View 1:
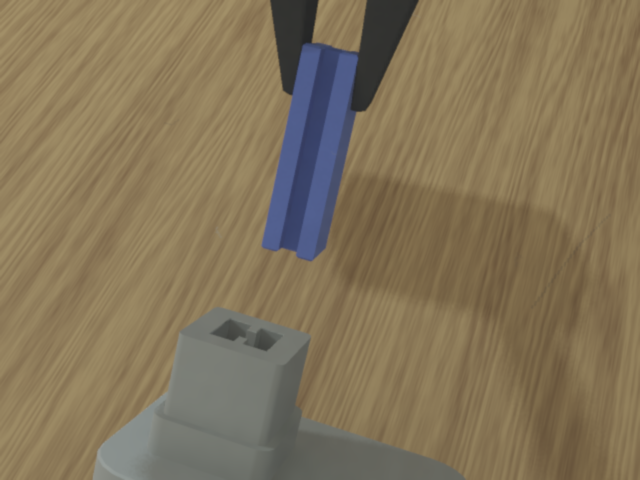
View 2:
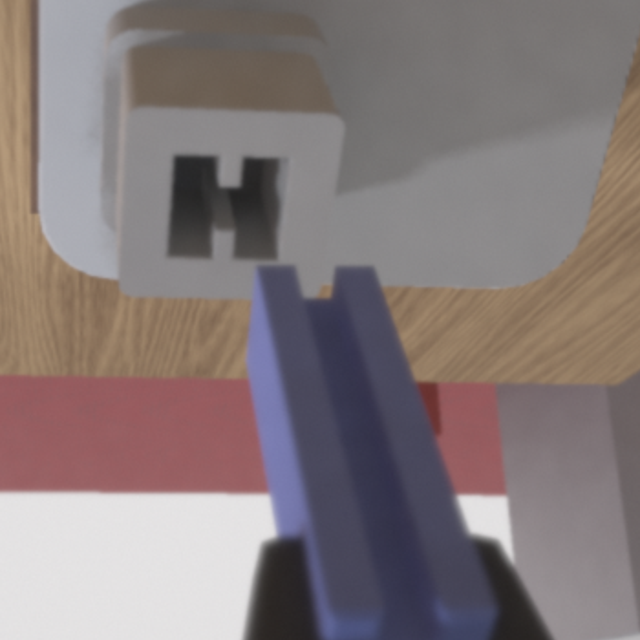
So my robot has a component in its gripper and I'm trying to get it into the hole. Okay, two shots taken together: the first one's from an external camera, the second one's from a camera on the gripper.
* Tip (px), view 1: (293, 249)
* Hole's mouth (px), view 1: (248, 334)
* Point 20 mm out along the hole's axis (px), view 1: (267, 247)
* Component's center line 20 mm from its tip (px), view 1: (313, 157)
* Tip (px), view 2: (307, 311)
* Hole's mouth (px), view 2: (227, 209)
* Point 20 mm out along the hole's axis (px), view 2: (247, 304)
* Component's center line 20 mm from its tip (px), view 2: (343, 448)
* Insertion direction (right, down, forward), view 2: [-0.07, -0.53, 0.84]
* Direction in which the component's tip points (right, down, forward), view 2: [-0.06, -0.56, 0.82]
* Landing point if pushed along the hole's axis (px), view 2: (279, 210)
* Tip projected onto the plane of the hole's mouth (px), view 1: (272, 341)

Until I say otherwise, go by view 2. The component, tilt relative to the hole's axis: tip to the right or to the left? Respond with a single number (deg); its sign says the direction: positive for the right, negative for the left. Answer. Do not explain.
0.6

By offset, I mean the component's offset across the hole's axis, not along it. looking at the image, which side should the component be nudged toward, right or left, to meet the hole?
left

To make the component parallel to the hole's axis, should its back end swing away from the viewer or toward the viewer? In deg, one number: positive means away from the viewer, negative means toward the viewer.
-2.1

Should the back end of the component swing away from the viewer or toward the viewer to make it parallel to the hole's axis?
Toward

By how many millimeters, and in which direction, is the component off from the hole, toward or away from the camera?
1.7 mm away from the camera

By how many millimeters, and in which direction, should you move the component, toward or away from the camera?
1.7 mm toward the camera

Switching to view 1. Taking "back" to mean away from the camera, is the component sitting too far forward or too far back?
too far forward

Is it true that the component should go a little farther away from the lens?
Yes

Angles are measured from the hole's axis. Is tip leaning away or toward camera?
away
